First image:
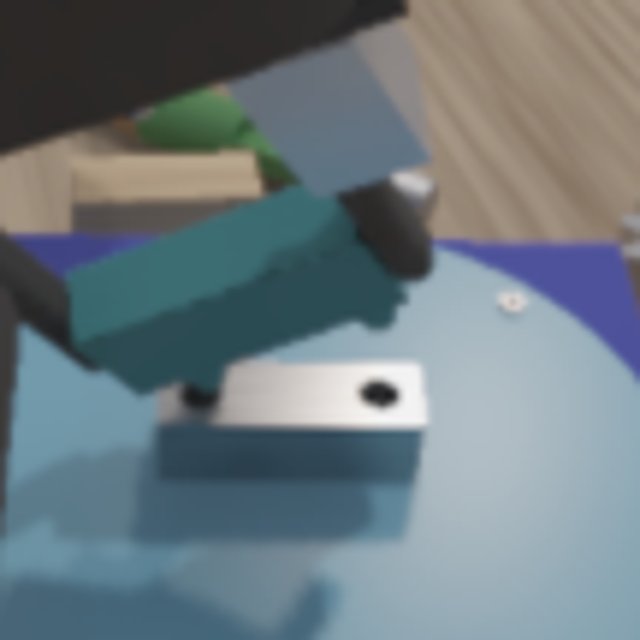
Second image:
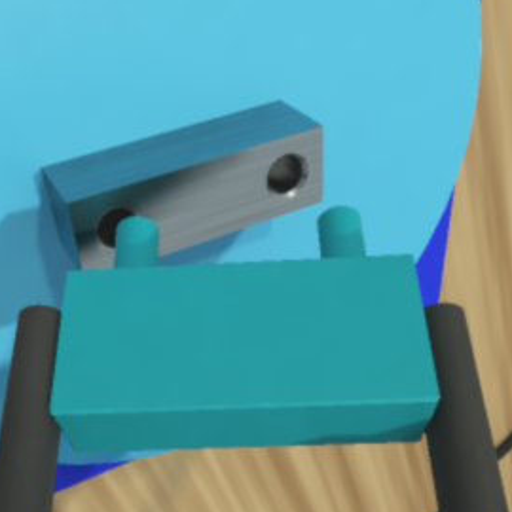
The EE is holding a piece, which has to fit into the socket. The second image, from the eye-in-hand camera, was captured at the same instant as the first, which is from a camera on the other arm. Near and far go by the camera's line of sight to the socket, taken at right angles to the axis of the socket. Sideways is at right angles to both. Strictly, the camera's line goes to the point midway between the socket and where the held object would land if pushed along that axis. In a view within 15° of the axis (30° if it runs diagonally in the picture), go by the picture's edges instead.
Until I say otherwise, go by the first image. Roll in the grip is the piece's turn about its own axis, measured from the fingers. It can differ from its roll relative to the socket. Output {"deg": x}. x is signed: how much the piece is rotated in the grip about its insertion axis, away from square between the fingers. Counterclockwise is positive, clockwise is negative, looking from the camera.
{"deg": 4}
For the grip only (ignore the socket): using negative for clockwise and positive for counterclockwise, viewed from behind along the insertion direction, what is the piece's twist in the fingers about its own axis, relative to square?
4°
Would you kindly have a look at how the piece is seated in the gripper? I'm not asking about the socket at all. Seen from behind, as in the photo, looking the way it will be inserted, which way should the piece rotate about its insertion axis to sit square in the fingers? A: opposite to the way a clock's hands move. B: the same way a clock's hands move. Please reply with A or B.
B
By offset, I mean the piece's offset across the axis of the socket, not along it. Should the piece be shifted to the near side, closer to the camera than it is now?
Yes
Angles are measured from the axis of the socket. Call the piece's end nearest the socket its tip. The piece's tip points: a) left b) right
b
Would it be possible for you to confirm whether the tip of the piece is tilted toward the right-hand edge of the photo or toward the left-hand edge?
It is tilted toward the right-hand edge.
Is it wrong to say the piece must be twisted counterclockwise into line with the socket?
Yes
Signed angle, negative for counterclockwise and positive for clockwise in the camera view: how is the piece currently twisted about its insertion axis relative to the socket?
-4°
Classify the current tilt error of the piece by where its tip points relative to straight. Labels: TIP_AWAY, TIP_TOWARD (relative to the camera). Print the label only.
TIP_AWAY
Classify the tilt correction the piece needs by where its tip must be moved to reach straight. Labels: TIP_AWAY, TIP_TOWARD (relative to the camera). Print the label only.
TIP_TOWARD
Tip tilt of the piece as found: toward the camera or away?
As found, the tip is tilted 24° away from the camera.
